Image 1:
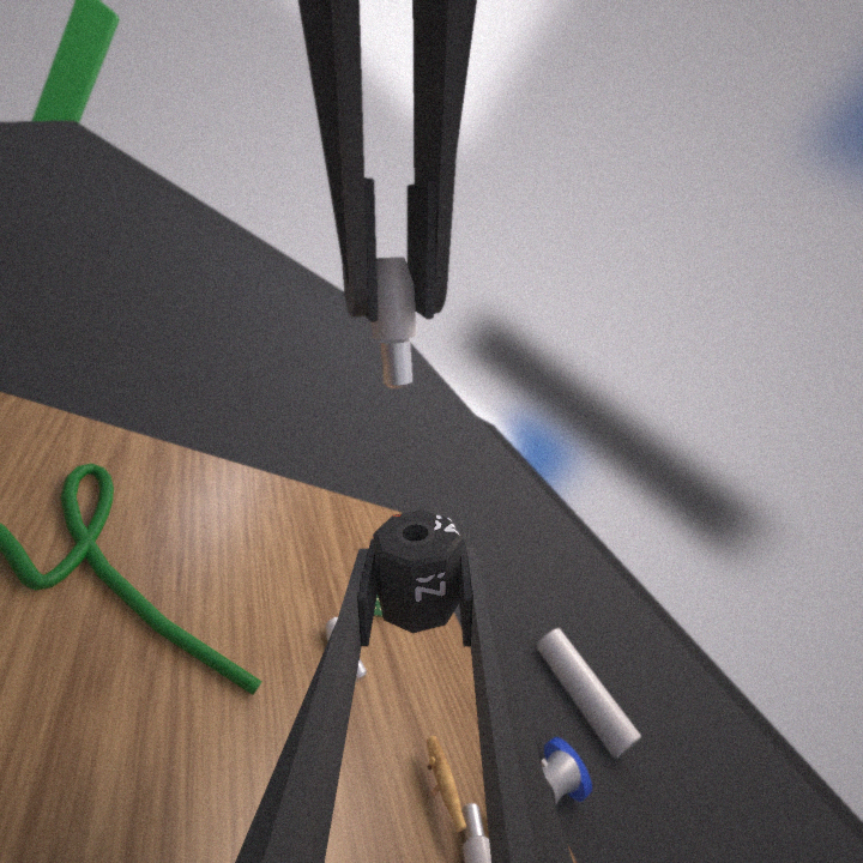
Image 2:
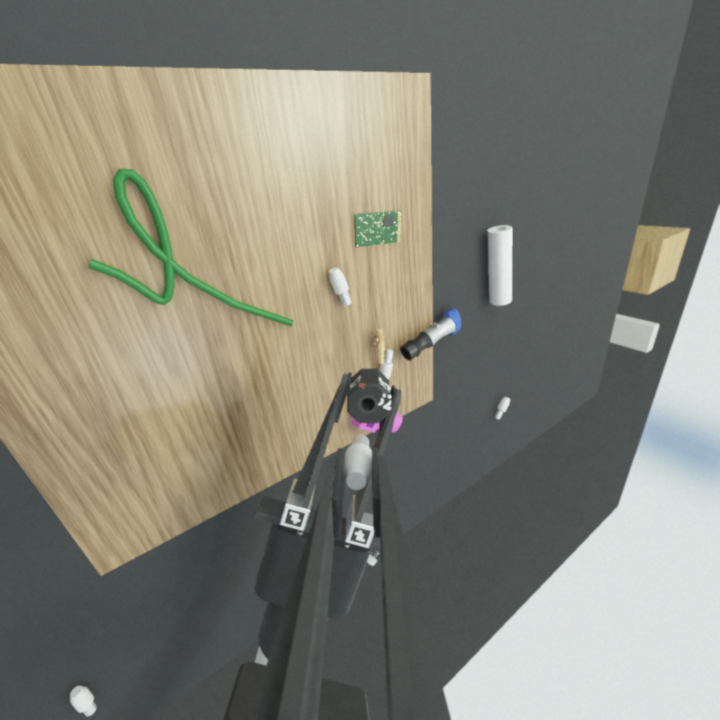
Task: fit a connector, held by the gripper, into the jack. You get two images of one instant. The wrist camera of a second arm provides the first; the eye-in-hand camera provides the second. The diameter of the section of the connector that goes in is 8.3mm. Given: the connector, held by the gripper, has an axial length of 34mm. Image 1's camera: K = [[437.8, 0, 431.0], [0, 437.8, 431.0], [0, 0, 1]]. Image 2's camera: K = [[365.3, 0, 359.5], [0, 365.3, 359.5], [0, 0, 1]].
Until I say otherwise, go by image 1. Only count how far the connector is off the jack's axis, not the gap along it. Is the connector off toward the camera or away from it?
away
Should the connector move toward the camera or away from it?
toward
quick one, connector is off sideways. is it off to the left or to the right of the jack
to the left
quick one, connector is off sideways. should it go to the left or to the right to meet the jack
to the right
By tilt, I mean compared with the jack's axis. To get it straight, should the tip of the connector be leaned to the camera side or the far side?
Lean it 4° to the far side.
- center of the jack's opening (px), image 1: [415, 532]
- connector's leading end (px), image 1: [398, 385]
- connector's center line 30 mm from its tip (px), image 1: [390, 274]
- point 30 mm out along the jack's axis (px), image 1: [413, 451]
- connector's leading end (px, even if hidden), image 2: [360, 441]
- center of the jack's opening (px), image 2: [367, 404]
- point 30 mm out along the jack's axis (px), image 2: [367, 428]
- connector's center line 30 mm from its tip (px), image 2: [356, 475]
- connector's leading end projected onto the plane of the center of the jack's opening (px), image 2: [363, 398]
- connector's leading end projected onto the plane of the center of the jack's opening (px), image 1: [404, 527]
